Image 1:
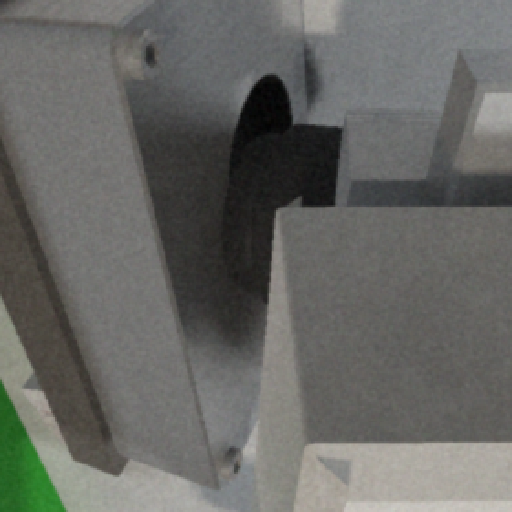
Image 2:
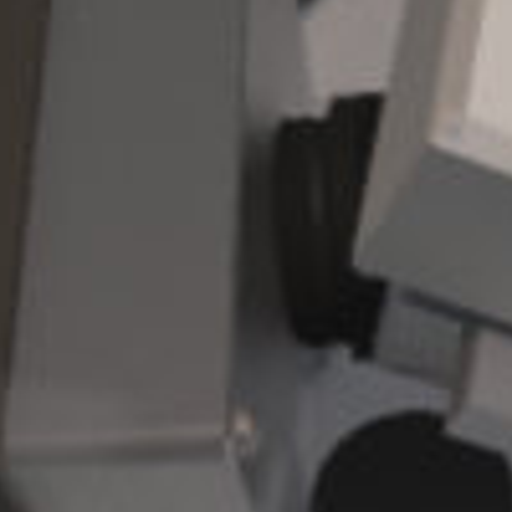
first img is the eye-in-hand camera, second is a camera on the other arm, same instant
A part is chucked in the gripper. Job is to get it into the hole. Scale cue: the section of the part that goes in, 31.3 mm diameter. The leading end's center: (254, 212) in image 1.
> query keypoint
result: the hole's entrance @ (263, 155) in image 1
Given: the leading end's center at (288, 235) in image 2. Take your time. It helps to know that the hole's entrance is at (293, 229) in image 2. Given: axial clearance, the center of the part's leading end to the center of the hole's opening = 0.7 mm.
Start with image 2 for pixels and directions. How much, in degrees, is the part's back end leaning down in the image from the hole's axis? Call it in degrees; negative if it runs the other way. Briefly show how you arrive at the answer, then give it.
Leading end at (288, 235)
10 mm back along its center line: (360, 230)
If it were straight, that would be at (359, 231)
The difference has a component of 1.4 px up in the image
At about 7.4 px/mm, that's 1.4 / 7.4 = 0.2 mm
Its back end leans asin(0.2 / 10) = 1° that way, so its leading end points down in the image
Final answer: -1
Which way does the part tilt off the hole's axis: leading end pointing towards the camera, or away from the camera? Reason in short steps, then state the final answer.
If it were straight, the part would be seen about 83° from end-on
It's seen about 84° from end-on
Its back end leans 84 - 83 = 1° away from the camera, so its leading end points towards the camera
Final answer: Towards
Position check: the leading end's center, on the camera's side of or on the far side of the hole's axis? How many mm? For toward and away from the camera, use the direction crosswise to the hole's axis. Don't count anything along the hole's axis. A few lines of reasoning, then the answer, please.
Image 2: leading end at (288, 235), hole at (293, 229)
Image 1: leading end at (254, 212), hole at (263, 155)
Let g be the gap along the axis, d the offset away from image 2's camera, and s the offset downward in image 2
s ≈ 0.7 mm
In image 2 it looks -0.8 mm out along the axis: 0.99 g + 0.12 d = -0.8
In image 1 it looks 11.3 mm across the axis (down is positive): -0.97 d + 0.26 s = 11.3
Solving: g = 0.6 mm, d = -11.5 mm
Final answer: Camera's side, 11.5 mm
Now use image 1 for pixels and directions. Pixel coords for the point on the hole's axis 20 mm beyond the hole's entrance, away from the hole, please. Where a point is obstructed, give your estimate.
(361, 169)
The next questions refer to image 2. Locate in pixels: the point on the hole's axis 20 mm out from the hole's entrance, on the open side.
(430, 221)
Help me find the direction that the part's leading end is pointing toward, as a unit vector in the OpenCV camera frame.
[-1.00, 0.07, 0.02]
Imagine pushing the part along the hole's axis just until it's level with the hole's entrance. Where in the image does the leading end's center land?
(283, 235)
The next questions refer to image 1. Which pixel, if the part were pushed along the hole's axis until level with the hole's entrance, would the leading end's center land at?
(251, 211)
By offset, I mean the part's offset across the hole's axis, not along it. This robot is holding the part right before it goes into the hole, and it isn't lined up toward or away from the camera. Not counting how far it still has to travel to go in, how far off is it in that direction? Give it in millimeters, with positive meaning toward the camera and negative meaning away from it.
+1.7 mm
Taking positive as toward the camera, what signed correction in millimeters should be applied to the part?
-1.7 mm
